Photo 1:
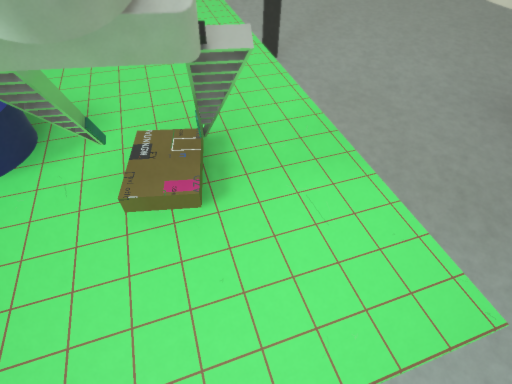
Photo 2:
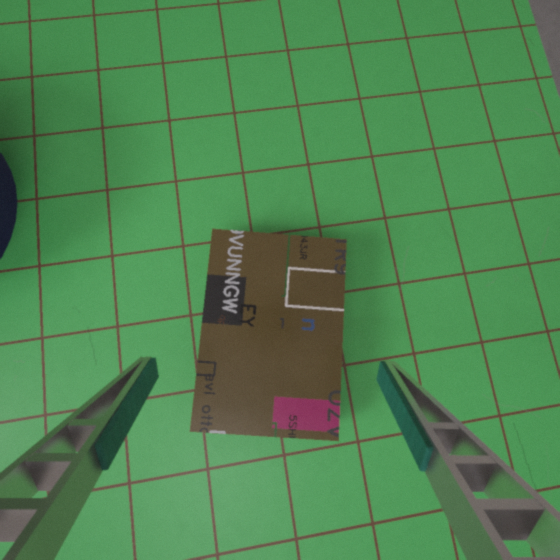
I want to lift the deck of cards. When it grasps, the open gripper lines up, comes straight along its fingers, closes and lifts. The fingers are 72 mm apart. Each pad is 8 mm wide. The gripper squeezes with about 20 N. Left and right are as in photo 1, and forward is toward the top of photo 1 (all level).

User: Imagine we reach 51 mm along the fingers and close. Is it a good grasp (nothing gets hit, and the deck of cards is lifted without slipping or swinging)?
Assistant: Yes
